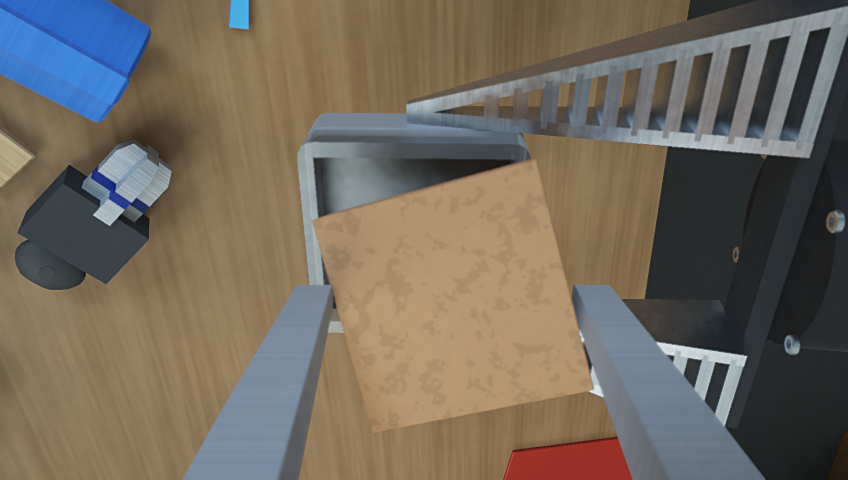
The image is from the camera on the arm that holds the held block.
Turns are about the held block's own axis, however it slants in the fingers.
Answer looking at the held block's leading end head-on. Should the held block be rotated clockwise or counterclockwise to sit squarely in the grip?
Counterclockwise
